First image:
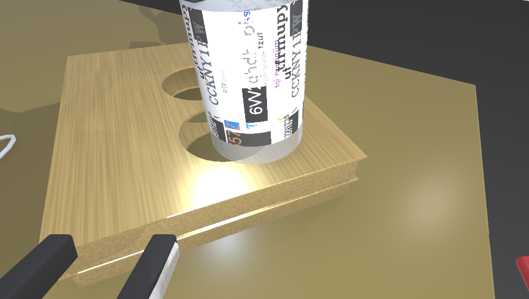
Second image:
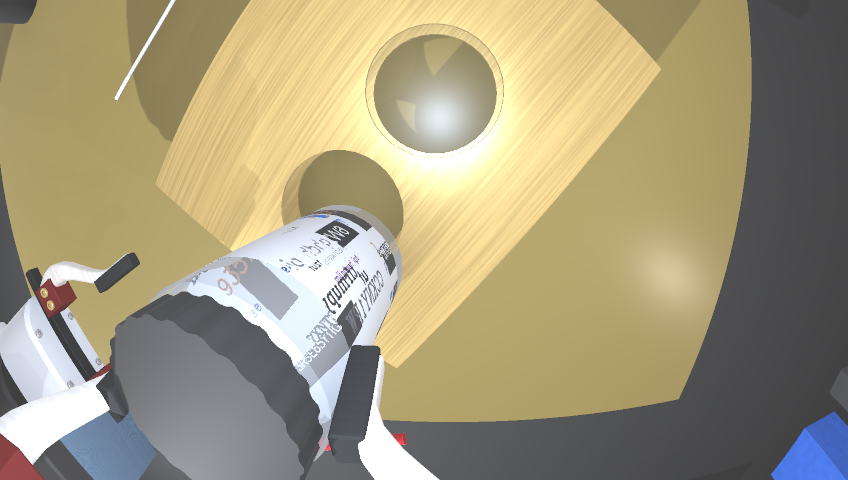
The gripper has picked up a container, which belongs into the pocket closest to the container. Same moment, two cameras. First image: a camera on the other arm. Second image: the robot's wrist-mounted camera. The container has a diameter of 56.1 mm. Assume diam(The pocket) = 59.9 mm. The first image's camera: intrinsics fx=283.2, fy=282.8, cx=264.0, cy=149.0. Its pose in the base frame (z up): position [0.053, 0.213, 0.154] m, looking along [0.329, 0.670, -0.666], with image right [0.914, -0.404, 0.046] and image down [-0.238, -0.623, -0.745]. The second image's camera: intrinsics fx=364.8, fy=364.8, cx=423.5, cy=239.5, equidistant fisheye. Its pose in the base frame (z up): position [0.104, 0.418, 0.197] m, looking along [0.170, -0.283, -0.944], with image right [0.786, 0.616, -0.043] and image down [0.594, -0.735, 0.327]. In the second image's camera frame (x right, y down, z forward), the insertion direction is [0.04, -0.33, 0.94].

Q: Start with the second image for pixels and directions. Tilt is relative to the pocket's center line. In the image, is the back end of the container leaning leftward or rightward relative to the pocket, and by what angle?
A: Leftward, 4°
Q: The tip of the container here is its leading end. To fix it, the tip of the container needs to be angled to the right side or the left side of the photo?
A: It needs to be angled to the left side.
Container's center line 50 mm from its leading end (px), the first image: (250, 59)
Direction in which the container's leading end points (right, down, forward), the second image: [0.11, -0.25, 0.96]
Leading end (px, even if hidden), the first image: (257, 134)
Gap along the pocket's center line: 4 mm
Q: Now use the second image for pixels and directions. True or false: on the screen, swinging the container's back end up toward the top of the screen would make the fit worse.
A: True
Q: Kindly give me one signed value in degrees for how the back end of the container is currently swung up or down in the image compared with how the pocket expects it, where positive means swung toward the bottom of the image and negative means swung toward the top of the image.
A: -4°
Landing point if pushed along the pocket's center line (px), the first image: (256, 140)
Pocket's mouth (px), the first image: (225, 130)
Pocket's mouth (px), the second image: (339, 214)
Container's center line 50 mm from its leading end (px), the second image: (301, 307)
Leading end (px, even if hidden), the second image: (344, 262)
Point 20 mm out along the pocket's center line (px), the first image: (224, 104)
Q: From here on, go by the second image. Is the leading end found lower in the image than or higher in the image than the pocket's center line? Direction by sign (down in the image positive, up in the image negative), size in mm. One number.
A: 22
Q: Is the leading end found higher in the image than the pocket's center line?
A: No
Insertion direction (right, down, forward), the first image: [-0.05, 0.74, 0.67]
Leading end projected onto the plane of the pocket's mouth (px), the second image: (347, 259)
